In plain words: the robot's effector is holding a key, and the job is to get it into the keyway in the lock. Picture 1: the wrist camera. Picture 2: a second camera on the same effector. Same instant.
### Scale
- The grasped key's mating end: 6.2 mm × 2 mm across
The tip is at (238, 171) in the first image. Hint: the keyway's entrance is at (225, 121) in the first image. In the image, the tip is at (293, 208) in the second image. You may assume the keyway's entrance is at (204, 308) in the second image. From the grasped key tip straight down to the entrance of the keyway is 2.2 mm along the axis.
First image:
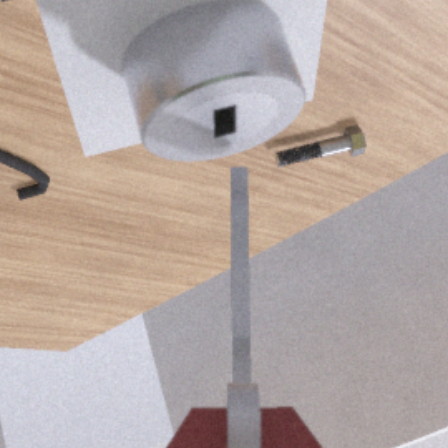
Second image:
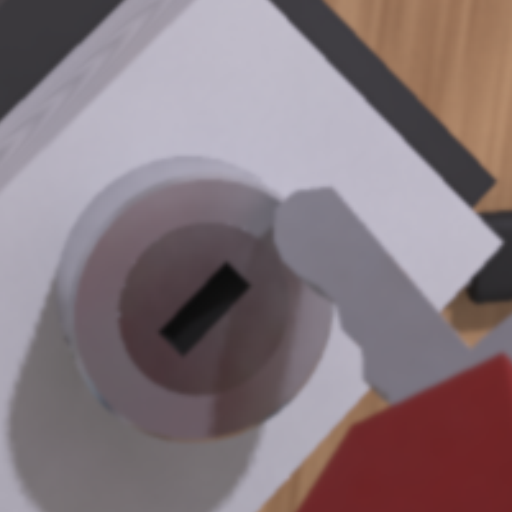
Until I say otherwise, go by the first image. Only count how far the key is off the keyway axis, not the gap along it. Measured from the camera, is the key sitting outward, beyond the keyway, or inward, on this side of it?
Outward
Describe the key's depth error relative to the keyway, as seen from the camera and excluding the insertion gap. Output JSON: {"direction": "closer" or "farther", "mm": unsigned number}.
{"direction": "farther", "mm": 9.2}
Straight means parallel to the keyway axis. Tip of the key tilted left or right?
Right
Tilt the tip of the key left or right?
Left
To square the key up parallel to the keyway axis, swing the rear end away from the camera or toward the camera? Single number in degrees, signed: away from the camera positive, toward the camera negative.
8.0
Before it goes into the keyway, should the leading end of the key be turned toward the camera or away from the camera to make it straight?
toward
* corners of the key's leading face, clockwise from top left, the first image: (230, 167), (247, 167), (247, 174), (230, 174)
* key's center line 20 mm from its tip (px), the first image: (240, 330)
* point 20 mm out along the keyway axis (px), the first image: (277, 288)
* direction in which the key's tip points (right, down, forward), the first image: [0.00, -0.85, 0.53]
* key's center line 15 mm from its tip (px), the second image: (367, 303)
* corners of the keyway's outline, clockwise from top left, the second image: (226, 260), (252, 285), (183, 357), (157, 332)
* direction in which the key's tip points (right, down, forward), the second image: [-0.38, -0.23, 0.90]
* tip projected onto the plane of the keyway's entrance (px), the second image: (286, 203)
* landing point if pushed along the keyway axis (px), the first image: (233, 154)
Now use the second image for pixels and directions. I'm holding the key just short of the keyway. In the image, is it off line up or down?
up
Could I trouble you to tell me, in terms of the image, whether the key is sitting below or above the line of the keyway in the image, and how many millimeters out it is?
Above, 7.1 mm
